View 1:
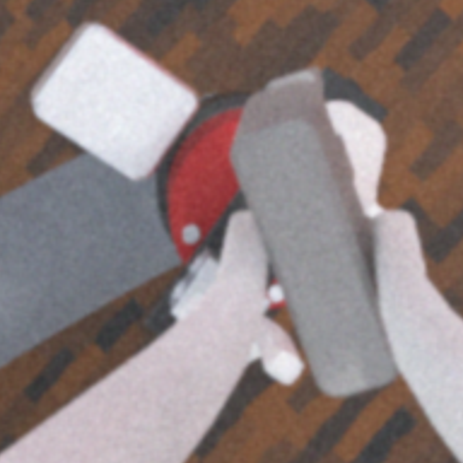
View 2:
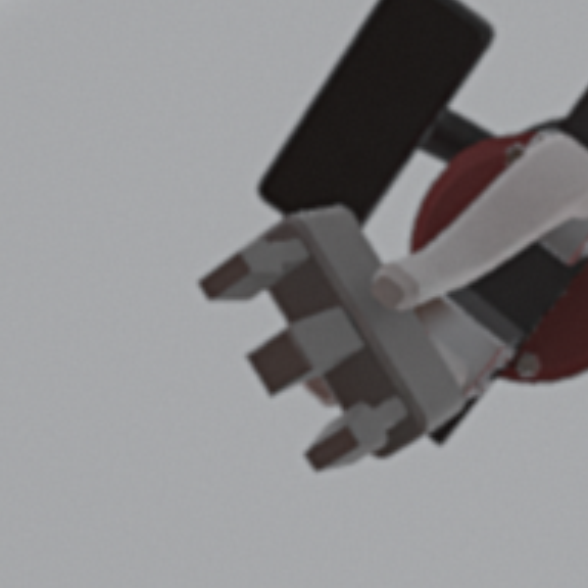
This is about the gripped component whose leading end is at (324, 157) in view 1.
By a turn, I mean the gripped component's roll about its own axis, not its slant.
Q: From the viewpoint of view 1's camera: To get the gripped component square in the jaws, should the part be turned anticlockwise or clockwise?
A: Clockwise
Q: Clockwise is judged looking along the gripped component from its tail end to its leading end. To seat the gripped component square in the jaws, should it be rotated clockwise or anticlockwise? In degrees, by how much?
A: Clockwise, 19.0 degrees
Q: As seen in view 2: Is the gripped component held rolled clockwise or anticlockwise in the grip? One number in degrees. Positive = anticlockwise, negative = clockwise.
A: -19.0
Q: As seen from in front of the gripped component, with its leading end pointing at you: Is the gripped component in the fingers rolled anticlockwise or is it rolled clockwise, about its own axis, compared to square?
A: Clockwise
